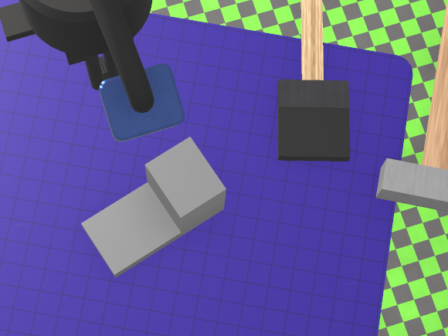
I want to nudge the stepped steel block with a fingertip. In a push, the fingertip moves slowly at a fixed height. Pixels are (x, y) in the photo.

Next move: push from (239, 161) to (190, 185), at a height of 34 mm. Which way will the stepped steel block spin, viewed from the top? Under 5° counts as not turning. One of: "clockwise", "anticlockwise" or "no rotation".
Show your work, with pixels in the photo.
In the photo, it goes mostly left.
The center of mass is at (172, 197).
The push's line passes through the center of mass.
Pushing left, through the center of mass, slides it with almost no turn.
Answer: no rotation
